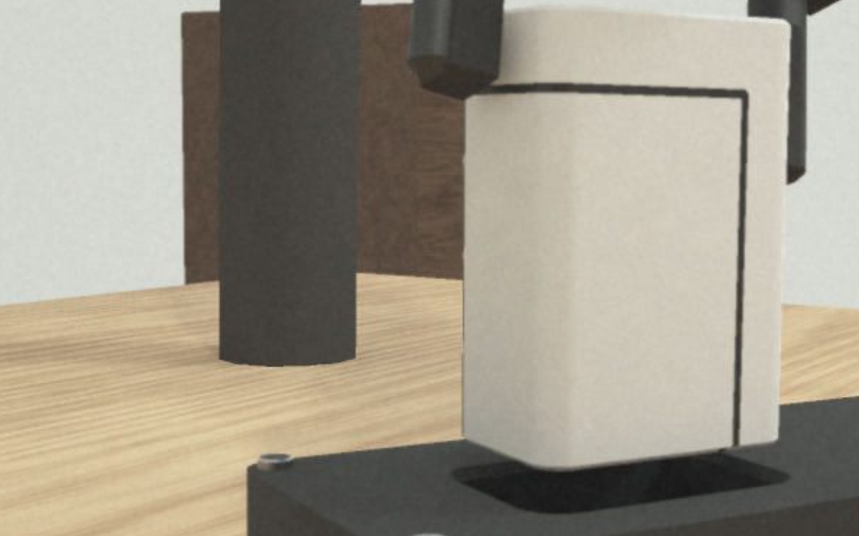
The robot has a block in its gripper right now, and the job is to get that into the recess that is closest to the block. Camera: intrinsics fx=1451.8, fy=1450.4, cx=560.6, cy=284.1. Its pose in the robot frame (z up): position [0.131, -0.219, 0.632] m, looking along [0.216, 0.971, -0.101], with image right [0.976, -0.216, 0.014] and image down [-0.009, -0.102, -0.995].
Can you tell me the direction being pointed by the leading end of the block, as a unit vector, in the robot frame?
[0.00, 0.00, -1.00]

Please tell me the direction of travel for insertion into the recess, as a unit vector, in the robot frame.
[0.00, 0.00, -1.00]

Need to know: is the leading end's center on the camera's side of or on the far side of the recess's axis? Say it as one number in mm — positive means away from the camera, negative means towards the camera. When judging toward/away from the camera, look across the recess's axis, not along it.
0
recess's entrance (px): (619, 475)
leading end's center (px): (620, 440)
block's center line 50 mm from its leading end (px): (625, 161)
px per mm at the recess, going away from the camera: 1.3
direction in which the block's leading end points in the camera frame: [-0.01, 0.99, 0.10]
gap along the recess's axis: 6 mm
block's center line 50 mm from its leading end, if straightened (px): (625, 161)
